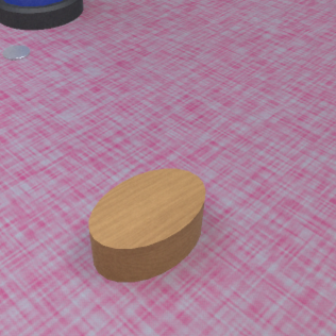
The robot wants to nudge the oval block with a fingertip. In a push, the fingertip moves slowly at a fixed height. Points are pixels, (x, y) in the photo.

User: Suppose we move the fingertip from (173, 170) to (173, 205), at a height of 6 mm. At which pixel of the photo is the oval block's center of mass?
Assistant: (148, 223)

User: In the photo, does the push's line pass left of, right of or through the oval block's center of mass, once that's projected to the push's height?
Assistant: Right of it

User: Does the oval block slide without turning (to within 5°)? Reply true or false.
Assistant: false
